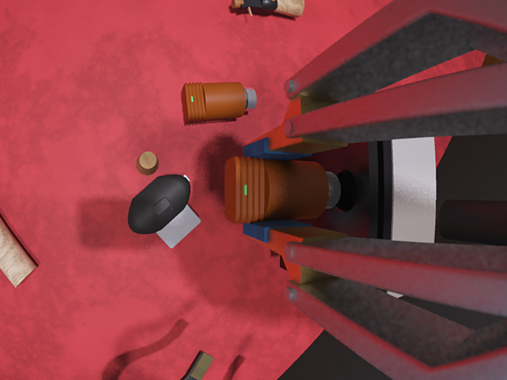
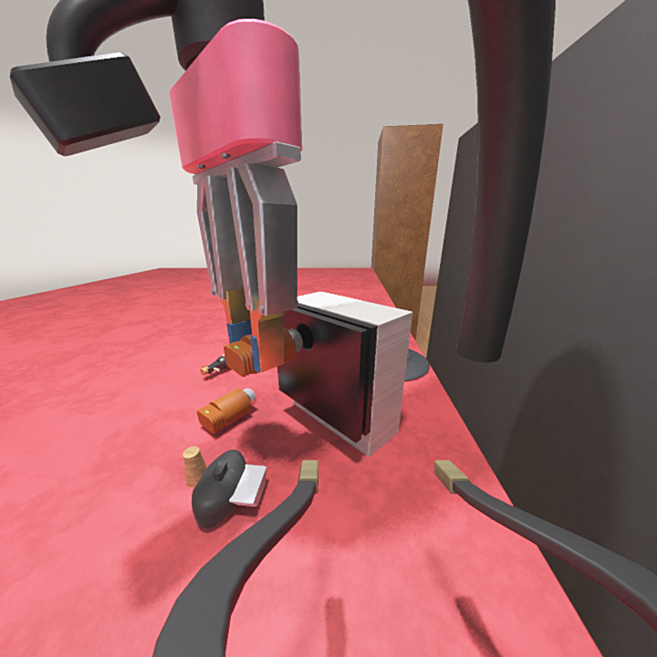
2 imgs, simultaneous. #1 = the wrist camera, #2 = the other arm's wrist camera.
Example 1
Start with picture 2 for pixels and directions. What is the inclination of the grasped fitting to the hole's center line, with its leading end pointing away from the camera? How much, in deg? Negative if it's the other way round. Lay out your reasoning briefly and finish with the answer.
If it were straight, the grasped fitting would be seen about 56° from end-on
It's seen about 56° from end-on
Its back end leans 56 - 56 = 0°
Answer: 0
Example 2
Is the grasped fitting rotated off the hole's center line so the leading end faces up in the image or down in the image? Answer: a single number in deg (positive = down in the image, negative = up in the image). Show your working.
Leading end at x=295, y=340
50 mm back along its center line: x=242, y=357
If it were straight, that would be at x=242, y=357
The difference has a component of 0.1 px up in the image
At about 1.34 px/mm, that's 0.1 / 1.34 = 0.1 mm
Its back end leans asin(0.1 / 50) = 0° that way
Answer: 0
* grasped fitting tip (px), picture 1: x=329, y=190
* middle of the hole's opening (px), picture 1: x=342, y=190
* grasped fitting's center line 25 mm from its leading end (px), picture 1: x=290, y=190
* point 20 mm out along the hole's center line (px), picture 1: x=314, y=190
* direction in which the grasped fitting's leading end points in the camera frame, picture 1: [0.92, 0.00, 0.38]
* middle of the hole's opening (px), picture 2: x=304, y=336
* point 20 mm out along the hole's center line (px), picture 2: x=285, y=343
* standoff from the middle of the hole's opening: 9.2 mm
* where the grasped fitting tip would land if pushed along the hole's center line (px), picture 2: x=303, y=337
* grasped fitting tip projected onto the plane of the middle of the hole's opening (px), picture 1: x=342, y=190
